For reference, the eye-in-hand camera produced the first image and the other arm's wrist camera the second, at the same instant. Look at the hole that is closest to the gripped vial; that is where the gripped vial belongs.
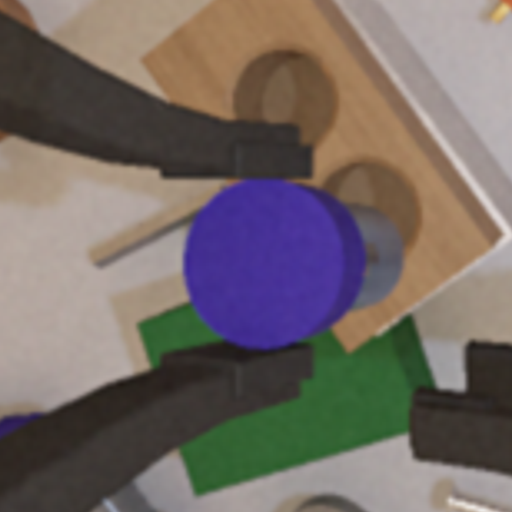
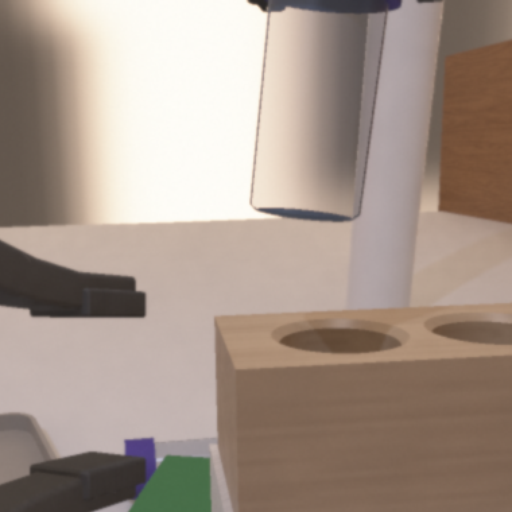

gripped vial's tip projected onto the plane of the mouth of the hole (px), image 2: (303, 335)
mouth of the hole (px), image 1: (362, 215)
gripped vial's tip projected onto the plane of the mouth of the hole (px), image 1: (379, 242)
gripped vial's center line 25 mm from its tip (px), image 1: (315, 259)
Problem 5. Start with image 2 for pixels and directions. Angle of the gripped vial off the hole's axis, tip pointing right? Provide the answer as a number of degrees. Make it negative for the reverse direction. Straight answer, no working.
-6.4
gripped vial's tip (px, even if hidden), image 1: (354, 256)
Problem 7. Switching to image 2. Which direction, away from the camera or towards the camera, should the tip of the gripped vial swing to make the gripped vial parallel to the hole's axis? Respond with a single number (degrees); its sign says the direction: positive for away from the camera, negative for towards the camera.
-0.6
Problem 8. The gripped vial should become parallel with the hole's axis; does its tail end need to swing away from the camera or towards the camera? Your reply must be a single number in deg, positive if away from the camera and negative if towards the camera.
0.6
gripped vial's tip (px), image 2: (303, 214)
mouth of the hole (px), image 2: (339, 334)
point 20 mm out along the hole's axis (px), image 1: (339, 223)
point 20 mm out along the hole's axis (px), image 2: (341, 234)
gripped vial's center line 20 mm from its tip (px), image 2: (316, 106)
